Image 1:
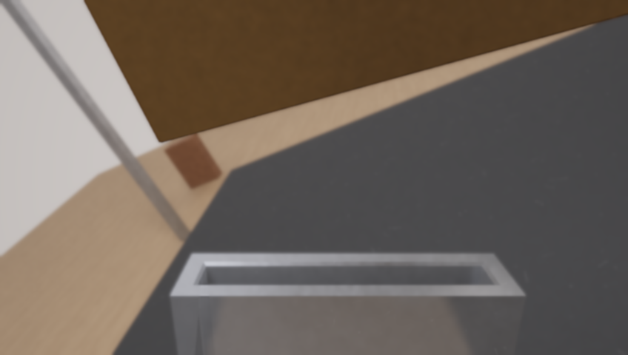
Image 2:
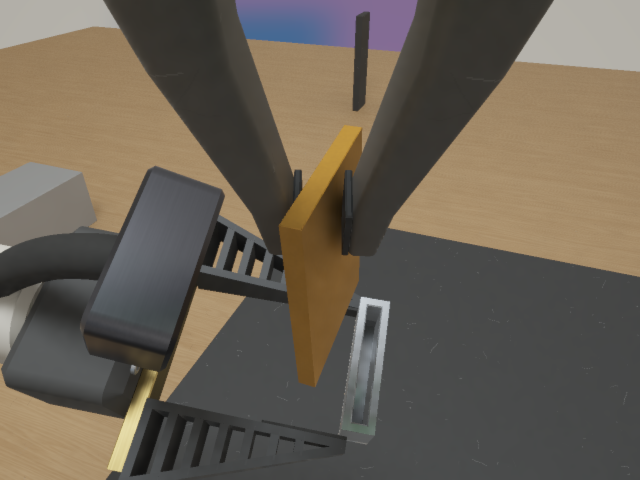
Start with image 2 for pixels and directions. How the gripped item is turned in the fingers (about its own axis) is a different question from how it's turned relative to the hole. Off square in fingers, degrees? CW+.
+19°
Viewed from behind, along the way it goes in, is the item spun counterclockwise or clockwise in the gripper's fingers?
clockwise
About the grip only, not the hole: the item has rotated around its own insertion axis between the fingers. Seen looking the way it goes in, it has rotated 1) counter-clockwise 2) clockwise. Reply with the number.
2
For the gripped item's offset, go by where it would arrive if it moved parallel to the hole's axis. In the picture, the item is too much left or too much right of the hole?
Too much left
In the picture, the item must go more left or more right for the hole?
More right
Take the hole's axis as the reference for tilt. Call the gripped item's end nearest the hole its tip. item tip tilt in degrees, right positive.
8
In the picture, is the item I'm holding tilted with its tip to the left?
No
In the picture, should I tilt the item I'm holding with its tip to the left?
Yes
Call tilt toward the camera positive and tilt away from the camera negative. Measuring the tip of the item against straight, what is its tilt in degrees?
+18°
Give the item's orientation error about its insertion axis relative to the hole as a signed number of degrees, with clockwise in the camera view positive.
10°
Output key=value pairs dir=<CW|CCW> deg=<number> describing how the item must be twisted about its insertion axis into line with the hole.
dir=CCW deg=10
